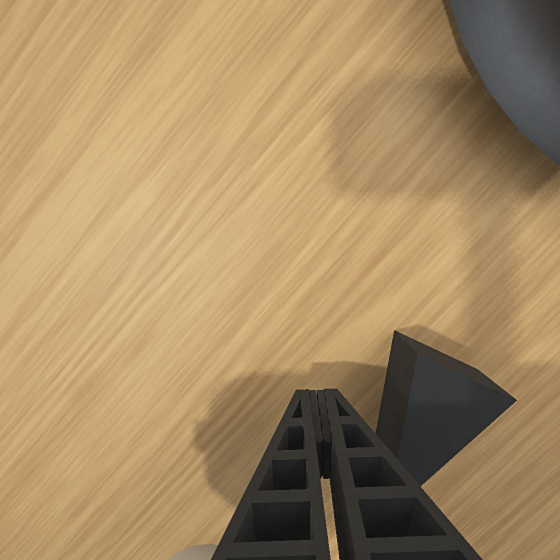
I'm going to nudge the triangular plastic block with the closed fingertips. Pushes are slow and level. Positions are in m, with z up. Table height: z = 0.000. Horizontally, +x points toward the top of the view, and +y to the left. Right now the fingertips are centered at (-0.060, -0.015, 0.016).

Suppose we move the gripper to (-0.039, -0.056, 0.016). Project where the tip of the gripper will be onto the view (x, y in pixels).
(449, 347)

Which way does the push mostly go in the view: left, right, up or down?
right

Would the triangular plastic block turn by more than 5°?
Yes

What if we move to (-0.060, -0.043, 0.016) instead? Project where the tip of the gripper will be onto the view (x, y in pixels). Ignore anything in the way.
(401, 407)
